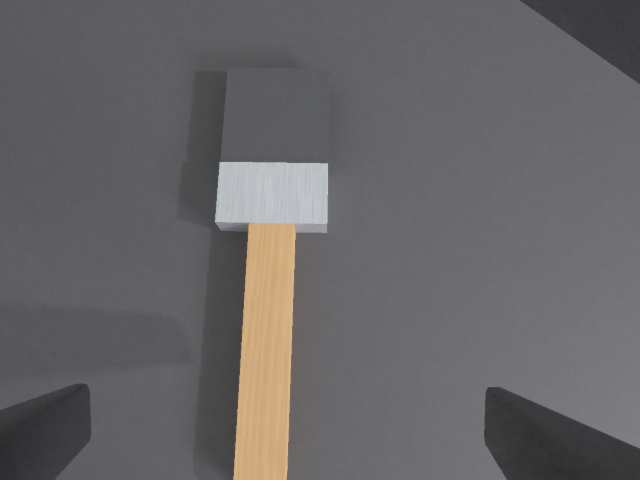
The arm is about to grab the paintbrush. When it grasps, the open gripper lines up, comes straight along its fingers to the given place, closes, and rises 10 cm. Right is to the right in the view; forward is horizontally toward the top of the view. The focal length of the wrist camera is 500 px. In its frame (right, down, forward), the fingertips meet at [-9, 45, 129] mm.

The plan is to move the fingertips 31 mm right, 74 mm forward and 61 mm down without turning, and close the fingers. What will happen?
A finger hits the paintbrush on the way in.

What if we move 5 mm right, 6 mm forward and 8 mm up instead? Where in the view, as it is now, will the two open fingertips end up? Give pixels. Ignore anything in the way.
[97, 388] and [512, 391]

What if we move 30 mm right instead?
[205, 411] and [601, 415]

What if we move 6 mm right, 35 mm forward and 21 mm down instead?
[152, 292] and [473, 293]
